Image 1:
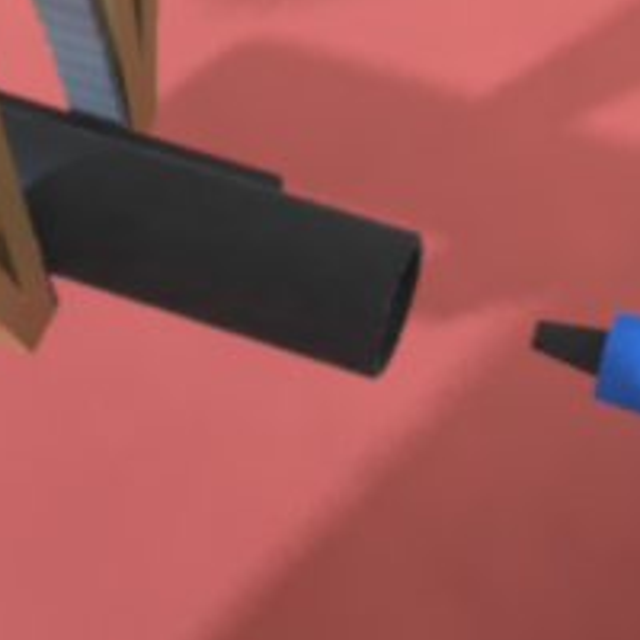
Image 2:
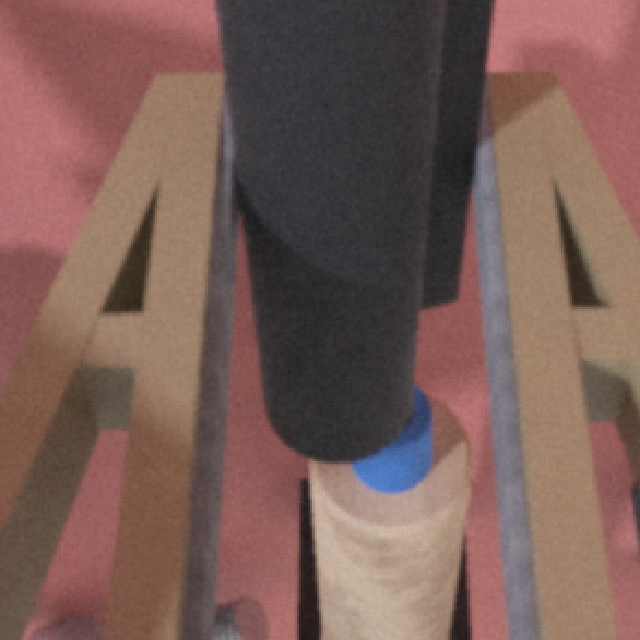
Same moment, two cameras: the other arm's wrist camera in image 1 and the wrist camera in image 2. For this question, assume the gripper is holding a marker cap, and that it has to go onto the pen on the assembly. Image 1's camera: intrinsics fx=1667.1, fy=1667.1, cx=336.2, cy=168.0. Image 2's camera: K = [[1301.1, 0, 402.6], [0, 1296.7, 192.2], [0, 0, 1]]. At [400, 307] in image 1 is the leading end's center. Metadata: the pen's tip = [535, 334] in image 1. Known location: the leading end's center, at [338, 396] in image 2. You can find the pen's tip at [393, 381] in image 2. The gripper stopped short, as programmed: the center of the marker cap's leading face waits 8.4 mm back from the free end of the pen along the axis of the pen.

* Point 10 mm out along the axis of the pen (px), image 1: [399, 294]
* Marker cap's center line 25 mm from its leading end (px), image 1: [62, 200]
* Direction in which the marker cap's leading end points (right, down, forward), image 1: [0.94, 0.28, -0.21]
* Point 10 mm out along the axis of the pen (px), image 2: [396, 311]
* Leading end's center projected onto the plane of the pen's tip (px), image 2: [340, 452]
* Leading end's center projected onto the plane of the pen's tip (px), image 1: [521, 342]
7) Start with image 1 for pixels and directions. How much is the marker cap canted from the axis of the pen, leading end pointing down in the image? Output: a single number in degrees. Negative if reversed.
1
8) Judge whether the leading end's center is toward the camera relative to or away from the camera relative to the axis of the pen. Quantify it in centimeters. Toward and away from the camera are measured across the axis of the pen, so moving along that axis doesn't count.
Toward, 0.72 cm
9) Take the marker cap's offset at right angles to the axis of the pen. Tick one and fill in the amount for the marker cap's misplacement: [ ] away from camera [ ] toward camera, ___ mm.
Toward camera, 7.2 mm
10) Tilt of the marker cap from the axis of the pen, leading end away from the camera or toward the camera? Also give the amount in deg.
Away, 2°
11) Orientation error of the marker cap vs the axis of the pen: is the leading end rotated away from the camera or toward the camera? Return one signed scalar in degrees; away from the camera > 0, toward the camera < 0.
2
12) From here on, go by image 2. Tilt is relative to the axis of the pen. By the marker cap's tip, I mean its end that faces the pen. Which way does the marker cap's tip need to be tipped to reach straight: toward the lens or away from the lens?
Toward the lens, by 2°.
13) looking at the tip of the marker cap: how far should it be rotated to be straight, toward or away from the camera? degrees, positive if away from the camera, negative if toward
-2°
